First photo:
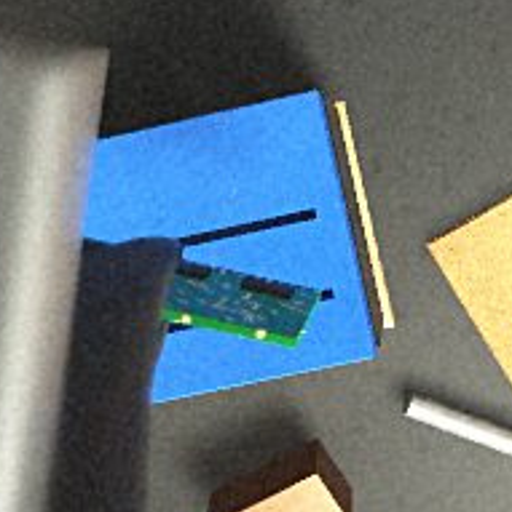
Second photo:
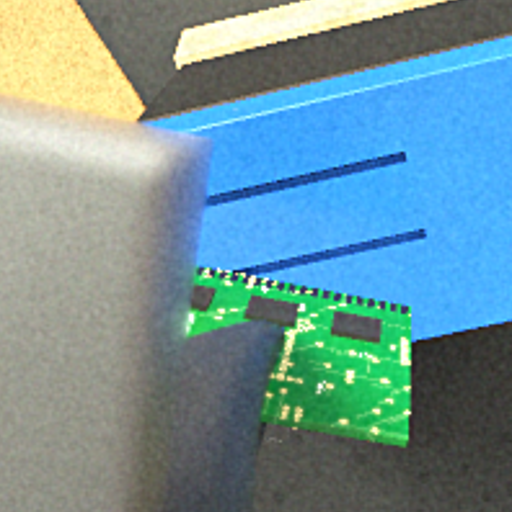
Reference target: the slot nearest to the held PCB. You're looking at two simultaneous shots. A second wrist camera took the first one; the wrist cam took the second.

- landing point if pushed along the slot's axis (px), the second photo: (296, 241)
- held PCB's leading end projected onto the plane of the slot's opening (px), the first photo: (214, 257)
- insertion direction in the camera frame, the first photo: [0.06, -0.09, 0.99]
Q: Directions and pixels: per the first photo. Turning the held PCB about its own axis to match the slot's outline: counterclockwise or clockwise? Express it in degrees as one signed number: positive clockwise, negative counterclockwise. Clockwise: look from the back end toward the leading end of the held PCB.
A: -25
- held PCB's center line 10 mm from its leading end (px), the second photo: (277, 309)
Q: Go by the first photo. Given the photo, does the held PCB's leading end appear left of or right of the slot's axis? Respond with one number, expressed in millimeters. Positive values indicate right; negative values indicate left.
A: 2.7
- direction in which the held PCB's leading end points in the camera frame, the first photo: [0.05, -0.13, 0.99]
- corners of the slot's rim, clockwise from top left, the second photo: (199, 278), (424, 228), (426, 237), (202, 287)
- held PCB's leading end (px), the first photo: (193, 265)
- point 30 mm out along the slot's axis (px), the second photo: (296, 330)
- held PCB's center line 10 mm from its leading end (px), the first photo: (182, 272)
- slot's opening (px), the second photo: (312, 258)
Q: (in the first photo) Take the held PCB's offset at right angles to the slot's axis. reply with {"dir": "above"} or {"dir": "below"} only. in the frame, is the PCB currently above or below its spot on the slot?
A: {"dir": "below"}
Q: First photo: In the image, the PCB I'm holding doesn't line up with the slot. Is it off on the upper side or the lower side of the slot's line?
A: lower
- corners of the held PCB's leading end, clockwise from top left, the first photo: (70, 233), (319, 289), (317, 298), (68, 242)
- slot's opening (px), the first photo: (200, 238)
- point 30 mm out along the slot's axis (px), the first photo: (164, 248)
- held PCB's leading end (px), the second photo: (285, 285)
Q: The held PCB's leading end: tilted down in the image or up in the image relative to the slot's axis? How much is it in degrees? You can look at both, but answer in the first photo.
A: 2 degrees up
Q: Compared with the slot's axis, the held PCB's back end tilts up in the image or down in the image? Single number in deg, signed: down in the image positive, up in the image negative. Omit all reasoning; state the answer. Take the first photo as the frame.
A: 2
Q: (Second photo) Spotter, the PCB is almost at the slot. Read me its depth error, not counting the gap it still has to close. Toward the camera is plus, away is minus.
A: +2.8 mm
